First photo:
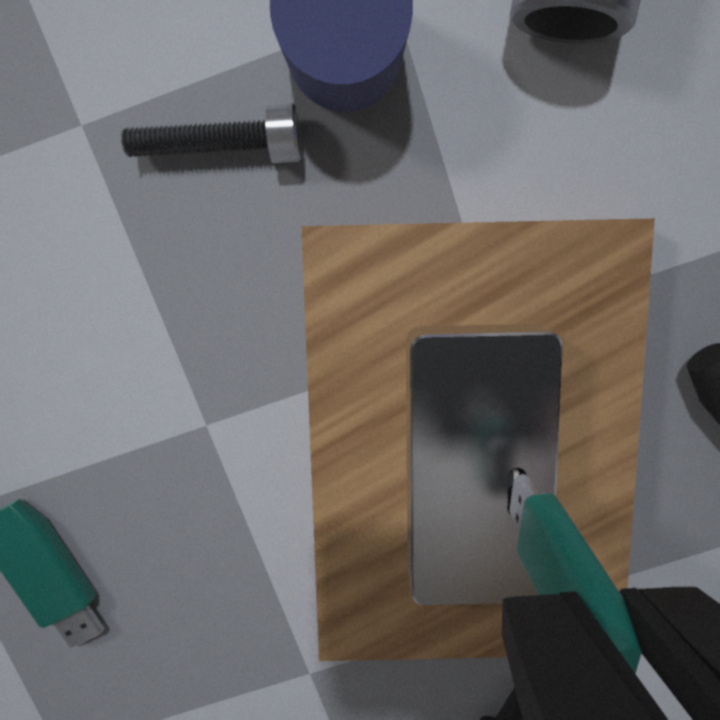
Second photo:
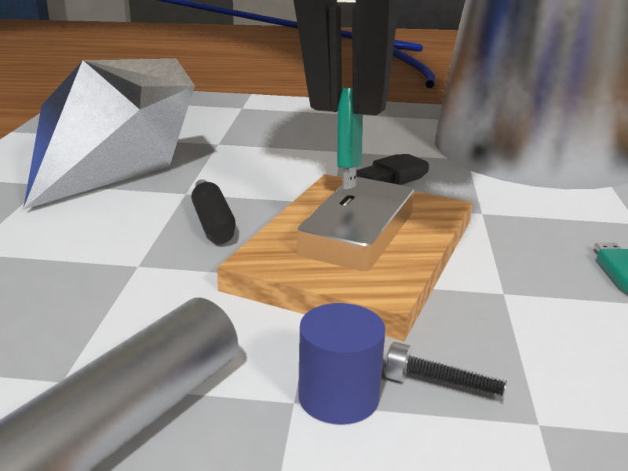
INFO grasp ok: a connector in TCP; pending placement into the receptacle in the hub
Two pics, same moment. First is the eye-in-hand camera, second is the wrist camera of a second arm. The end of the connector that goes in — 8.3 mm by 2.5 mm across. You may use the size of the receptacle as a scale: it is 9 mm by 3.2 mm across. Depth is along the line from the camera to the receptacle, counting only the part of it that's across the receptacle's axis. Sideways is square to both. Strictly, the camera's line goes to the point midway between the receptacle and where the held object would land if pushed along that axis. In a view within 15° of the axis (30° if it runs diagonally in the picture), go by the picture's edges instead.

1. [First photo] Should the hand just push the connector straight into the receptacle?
No. Tilt the connector's back end 17 deg toward the camera, pivoting on its tip. Move the connector 2.6 mm away from the camera. Then guide it straight in.
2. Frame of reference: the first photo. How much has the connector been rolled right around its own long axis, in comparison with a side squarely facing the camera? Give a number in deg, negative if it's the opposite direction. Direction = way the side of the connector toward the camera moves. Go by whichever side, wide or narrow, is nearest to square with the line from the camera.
29
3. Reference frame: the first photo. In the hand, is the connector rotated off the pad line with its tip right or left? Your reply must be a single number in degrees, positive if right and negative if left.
-4
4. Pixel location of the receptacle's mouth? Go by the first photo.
(516, 492)
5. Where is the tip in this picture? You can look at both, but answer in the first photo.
(518, 494)
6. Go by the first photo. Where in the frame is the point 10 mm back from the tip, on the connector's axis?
(543, 537)
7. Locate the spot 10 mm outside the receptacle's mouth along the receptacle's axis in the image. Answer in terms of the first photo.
(533, 518)
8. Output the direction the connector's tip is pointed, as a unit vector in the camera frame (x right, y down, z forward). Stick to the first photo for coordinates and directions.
[-0.14, -0.44, 0.89]
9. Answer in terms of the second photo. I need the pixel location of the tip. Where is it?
(349, 187)
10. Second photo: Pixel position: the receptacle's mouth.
(347, 200)
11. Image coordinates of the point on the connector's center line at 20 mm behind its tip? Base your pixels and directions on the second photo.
(350, 126)
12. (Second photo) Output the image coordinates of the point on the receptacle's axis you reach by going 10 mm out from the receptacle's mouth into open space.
(348, 173)
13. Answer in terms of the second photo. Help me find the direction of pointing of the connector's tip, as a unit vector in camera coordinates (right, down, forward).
[-0.01, 0.98, 0.19]
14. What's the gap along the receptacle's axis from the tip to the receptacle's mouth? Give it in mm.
5.9 mm
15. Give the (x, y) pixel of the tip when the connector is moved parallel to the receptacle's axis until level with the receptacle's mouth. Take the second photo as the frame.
(348, 203)
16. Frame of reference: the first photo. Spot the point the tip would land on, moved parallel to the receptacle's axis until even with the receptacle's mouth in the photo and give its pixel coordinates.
(509, 480)
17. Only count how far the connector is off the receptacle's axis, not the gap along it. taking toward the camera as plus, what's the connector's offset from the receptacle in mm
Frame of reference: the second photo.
+2.5 mm
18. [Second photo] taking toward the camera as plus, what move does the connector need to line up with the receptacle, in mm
-2.5 mm
